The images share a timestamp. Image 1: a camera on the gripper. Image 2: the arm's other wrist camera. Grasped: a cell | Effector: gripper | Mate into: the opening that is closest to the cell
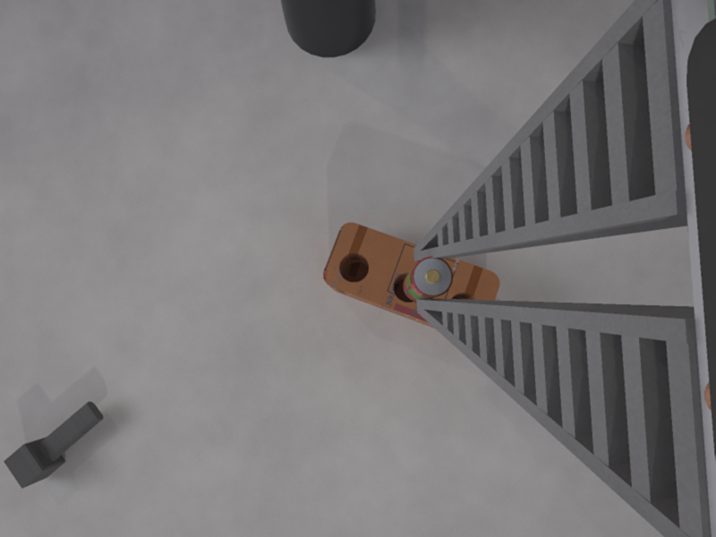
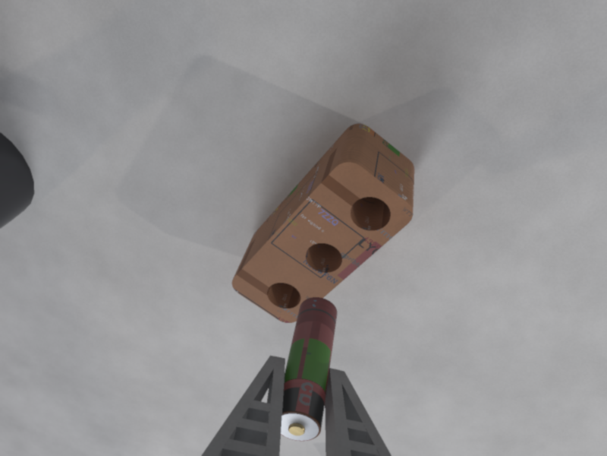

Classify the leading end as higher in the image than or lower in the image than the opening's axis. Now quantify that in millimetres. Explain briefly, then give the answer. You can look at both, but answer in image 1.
Leading end at (418, 285), opening at (408, 287)
Gap along the axis ≈ 34.3 mm
Pushed straight in, it lands at (413, 292)
Its miss has a component of 5.1 px down in the image
Scale that way ≈ 1.89 px/mm
Offset = 5.1 / 1.89 = 2.7 mm
Answer: 2.7 mm lower

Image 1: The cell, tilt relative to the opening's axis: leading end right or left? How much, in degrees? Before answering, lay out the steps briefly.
Leading end at (418, 285)
50 mm back along its center line: (432, 276)
If it were straight, that would be at (429, 271)
The difference has a component of 2.6 px right
At about 2.9 px/mm, that's 2.6 / 2.9 = 0.9 mm
Its tail end leans asin(0.9 / 50) = 1° that way, so its leading end points left
Answer: 1 degree left

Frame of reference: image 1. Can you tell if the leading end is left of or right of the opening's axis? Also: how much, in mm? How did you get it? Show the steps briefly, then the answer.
Leading end at (418, 285), opening at (408, 287)
Gap along the axis ≈ 34.3 mm
Pushed straight in, it lands at (413, 292)
Its miss has a component of 5.4 px right
Scale that way ≈ 1.9 px/mm
Offset = 5.4 / 1.9 = 2.8 mm
Answer: 2.8 mm right

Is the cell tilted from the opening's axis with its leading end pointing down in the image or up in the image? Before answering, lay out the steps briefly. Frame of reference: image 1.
Leading end at (418, 285)
50 mm back along its center line: (432, 276)
If it were straight, that would be at (429, 271)
The difference has a component of 5.1 px down in the image
At about 2.85 px/mm, that's 5.1 / 2.85 = 1.8 mm
Its tail end leans asin(1.8 / 50) = 2° that way, so its leading end points up in the image
Answer: Up
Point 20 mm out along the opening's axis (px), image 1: (410, 283)
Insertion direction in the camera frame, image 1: [0.05, 0.14, 0.99]
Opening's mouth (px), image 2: (323, 258)
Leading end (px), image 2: (318, 310)
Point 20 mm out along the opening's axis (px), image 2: (315, 288)
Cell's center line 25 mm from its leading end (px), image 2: (308, 362)
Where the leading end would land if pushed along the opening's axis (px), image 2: (331, 255)
